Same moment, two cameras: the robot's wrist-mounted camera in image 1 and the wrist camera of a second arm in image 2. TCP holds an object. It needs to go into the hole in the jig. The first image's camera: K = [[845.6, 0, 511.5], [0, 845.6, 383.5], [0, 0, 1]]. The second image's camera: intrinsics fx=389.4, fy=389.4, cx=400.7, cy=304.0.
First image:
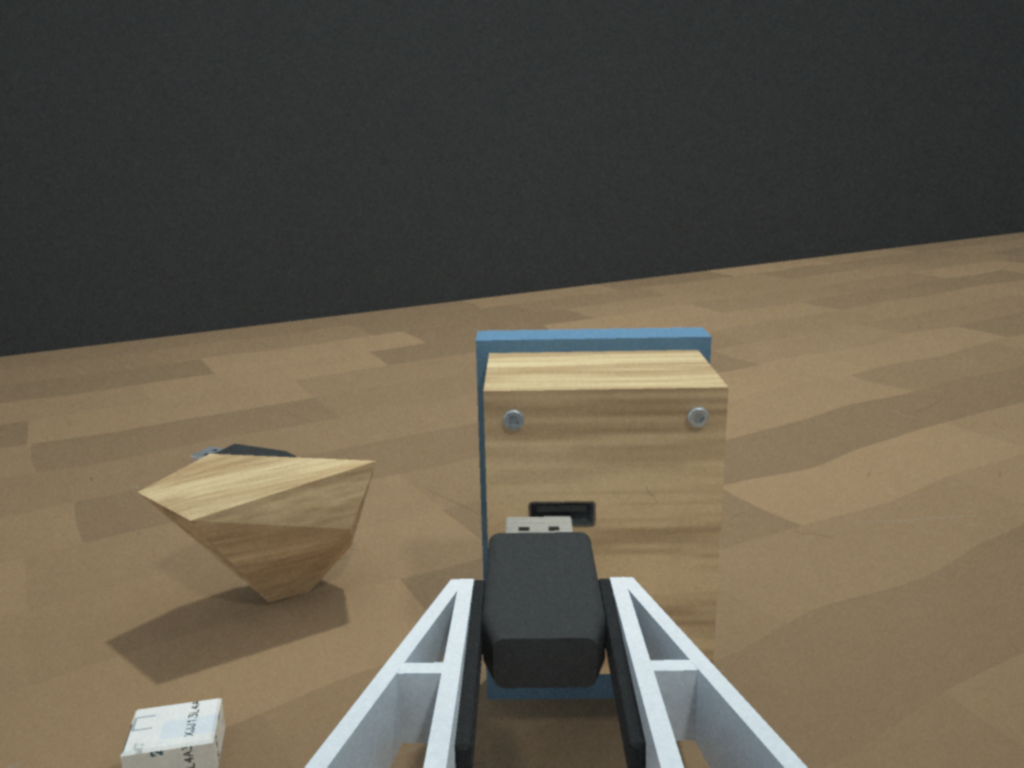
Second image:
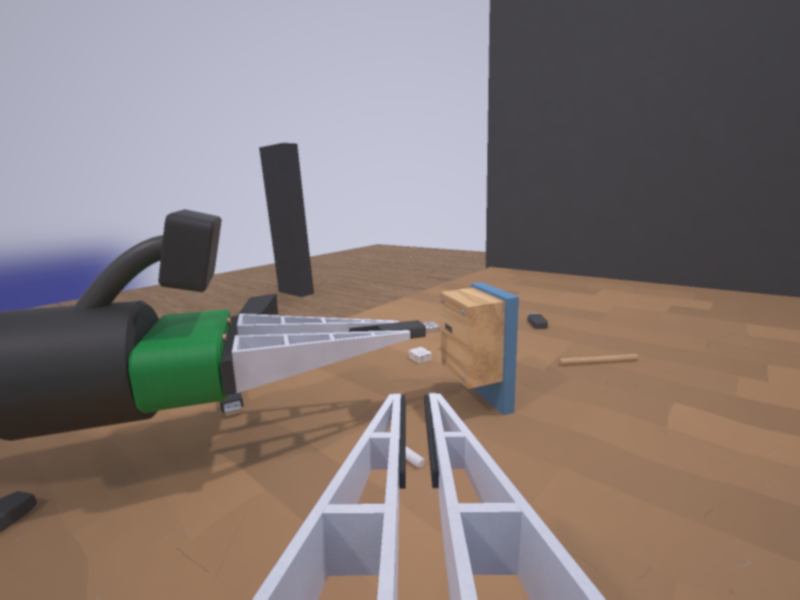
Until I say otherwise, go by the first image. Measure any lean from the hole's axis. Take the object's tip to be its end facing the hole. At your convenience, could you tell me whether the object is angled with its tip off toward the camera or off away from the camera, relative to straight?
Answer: Away

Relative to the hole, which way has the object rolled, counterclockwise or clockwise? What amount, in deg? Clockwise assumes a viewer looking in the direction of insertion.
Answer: 0.0 degrees

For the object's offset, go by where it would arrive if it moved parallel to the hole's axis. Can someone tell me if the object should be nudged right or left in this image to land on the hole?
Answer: It should be nudged right.

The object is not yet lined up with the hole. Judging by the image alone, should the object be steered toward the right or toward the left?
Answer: Toward the right

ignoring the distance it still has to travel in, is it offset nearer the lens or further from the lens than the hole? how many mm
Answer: nearer the lens, 1 mm
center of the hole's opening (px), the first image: (562, 514)
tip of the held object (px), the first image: (538, 527)
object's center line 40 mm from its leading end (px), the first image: (544, 644)
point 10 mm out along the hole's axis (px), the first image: (564, 538)
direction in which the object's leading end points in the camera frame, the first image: [0.01, -0.24, 0.97]
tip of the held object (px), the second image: (436, 326)
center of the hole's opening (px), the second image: (448, 328)
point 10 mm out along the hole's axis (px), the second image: (436, 330)
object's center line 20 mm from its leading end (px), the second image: (412, 329)
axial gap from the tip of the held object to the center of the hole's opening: 8 mm
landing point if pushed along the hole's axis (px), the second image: (446, 325)
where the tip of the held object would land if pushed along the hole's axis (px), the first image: (537, 509)
